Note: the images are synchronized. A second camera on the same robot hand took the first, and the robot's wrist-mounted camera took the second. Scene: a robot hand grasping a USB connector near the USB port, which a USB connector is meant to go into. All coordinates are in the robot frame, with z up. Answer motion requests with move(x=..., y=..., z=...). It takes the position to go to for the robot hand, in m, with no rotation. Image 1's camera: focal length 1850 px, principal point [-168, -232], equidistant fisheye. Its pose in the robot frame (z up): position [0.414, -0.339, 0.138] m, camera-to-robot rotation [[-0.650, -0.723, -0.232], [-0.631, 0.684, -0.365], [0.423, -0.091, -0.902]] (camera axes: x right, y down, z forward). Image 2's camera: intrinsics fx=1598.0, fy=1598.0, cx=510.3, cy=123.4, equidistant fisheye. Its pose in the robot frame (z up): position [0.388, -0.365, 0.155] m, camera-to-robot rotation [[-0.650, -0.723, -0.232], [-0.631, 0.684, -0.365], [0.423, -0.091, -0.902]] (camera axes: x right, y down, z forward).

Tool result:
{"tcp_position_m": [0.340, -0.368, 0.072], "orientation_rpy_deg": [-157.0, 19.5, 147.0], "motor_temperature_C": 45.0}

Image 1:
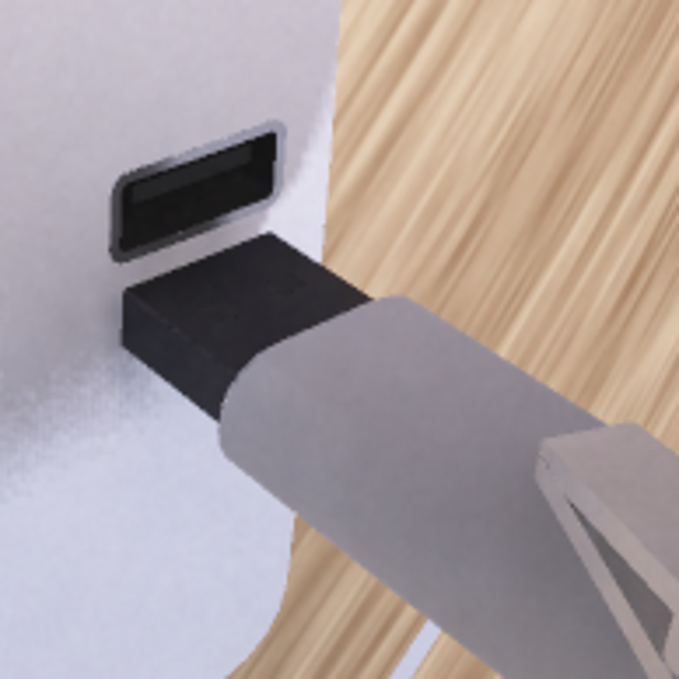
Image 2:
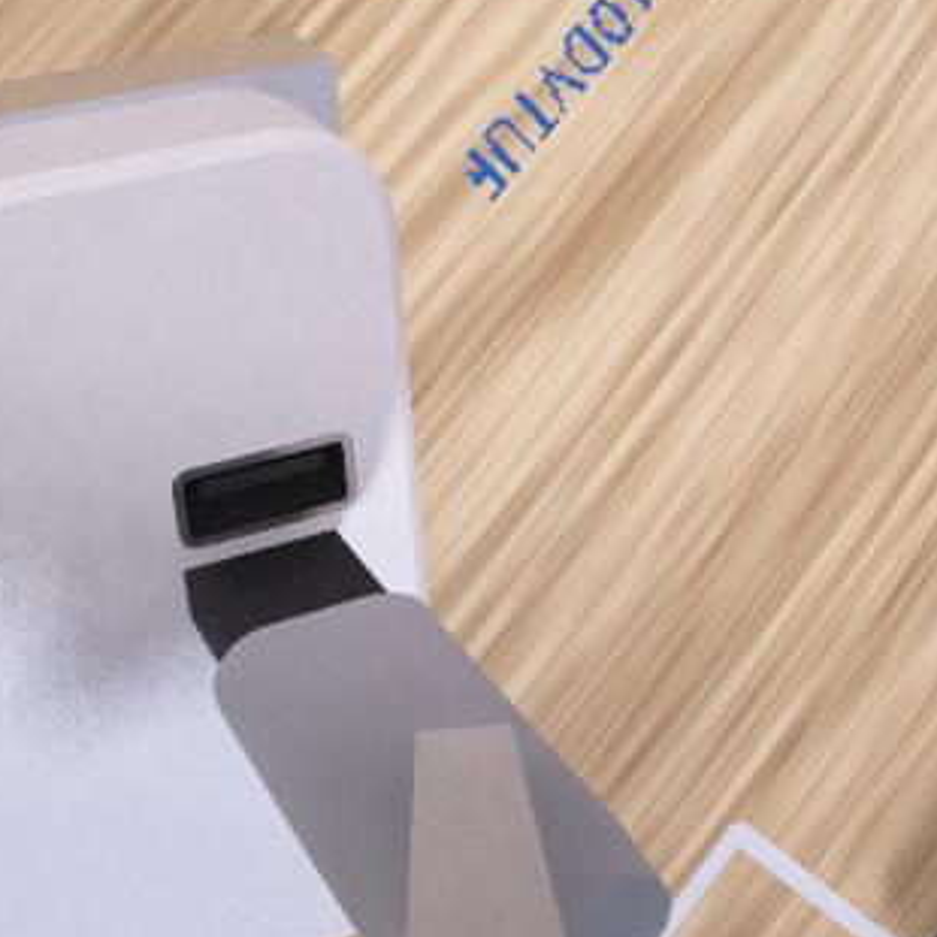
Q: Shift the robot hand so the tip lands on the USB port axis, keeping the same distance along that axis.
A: move(x=0.343, y=-0.372, z=0.074)
